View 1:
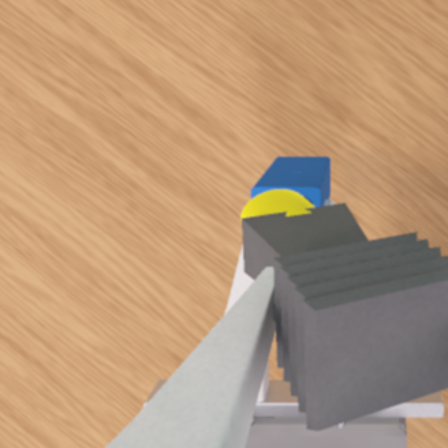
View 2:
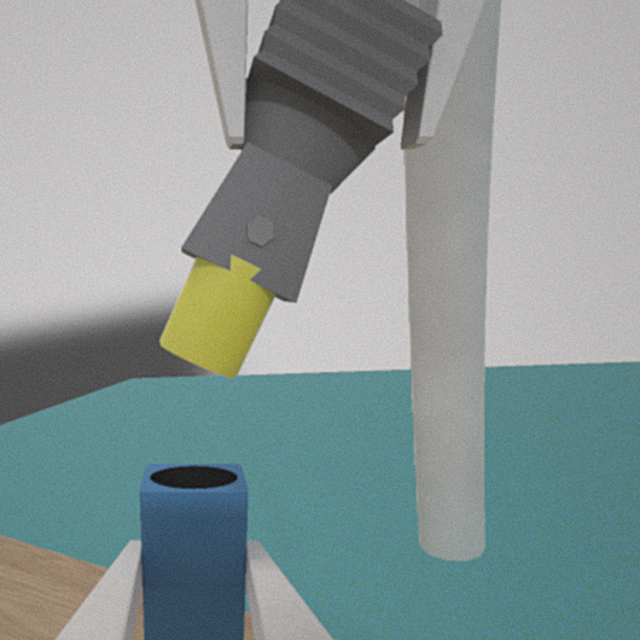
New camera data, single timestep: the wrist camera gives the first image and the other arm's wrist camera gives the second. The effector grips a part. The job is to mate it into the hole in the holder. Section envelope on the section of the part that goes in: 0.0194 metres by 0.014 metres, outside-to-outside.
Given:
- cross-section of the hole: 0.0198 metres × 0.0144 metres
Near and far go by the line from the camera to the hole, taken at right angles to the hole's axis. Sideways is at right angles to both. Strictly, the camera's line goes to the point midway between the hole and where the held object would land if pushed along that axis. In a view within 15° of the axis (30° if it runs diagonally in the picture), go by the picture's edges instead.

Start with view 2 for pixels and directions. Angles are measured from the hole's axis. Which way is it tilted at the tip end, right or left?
left
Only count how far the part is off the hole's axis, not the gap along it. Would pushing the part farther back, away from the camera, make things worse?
Yes
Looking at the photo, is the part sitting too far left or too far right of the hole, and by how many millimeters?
Too far right, 0.8 mm
